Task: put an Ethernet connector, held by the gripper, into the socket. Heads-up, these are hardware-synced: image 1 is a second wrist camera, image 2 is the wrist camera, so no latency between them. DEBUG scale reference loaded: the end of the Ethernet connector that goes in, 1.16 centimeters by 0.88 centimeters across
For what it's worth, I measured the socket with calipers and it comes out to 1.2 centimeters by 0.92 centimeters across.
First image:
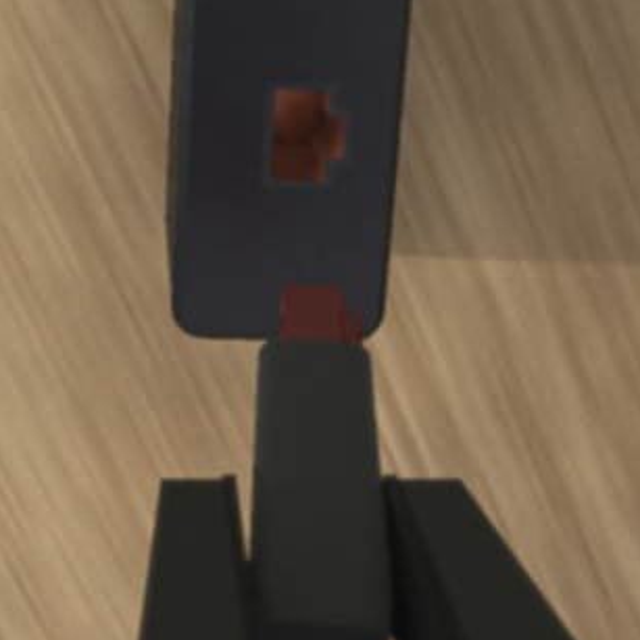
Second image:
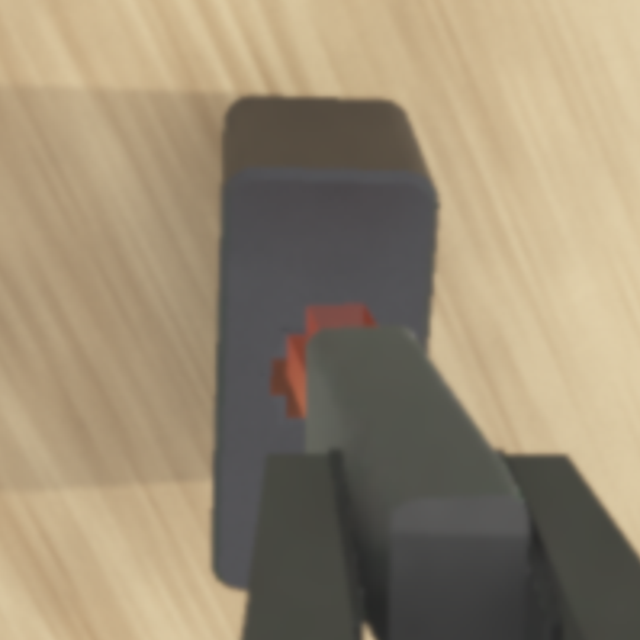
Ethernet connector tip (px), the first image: (310, 328)
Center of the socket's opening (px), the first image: (299, 135)
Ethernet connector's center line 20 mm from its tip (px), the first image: (312, 432)
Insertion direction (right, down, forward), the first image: [0.00, -0.28, 0.96]
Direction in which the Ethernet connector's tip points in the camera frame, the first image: [0.11, -0.39, 0.91]
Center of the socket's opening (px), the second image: (313, 377)
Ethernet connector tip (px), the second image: (334, 352)
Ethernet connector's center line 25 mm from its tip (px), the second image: (378, 437)
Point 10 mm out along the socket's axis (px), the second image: (317, 414)
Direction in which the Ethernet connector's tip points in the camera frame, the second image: [-0.11, -0.15, 0.98]
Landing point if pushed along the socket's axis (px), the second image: (322, 269)
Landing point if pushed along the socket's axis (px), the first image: (288, 250)
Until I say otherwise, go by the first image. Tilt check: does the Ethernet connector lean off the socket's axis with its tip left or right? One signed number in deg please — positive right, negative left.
8
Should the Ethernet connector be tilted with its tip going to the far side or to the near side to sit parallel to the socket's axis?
Far side
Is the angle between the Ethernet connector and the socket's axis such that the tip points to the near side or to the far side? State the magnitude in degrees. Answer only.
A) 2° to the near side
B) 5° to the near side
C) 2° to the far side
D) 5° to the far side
B
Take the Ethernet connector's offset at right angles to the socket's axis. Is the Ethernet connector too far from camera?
Yes
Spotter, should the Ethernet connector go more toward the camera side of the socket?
Yes
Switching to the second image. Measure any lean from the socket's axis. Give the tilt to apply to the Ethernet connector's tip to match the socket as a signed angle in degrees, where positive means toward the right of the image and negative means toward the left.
+7°
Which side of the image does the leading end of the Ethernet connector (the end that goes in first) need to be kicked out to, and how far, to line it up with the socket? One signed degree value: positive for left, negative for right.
-7°
